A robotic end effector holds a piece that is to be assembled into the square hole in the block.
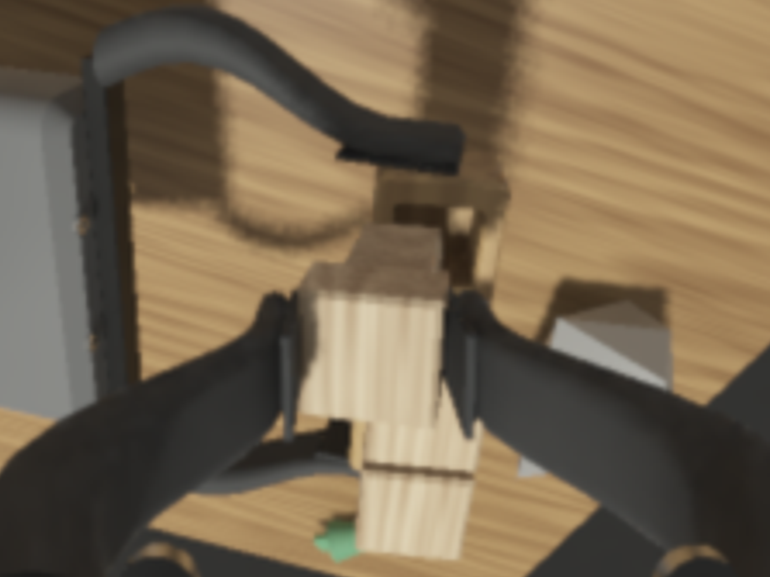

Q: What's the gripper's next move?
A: Tilt the piece's rear end 8 degrees right and 6 degrees away from the camera, pivoting on its tip. Twist it 4 degrees clockwise, as seen from its rear end. Move the piece 7.3 mm right. Then push it straight in.
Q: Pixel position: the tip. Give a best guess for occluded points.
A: [401, 261]
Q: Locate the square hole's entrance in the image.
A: [434, 248]
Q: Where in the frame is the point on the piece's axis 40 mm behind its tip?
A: [370, 350]
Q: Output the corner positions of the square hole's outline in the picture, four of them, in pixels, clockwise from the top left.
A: [395, 204], [485, 212], [472, 290], [386, 282]
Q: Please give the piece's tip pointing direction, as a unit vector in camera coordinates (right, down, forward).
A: [0.23, -0.35, 0.91]
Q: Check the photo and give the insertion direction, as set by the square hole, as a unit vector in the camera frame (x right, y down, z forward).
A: [0.08, -0.44, 0.89]
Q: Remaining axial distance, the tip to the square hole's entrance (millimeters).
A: 4.0 mm
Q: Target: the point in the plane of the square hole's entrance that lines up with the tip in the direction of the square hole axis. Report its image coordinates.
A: [401, 252]
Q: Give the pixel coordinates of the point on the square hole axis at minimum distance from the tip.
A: [435, 256]
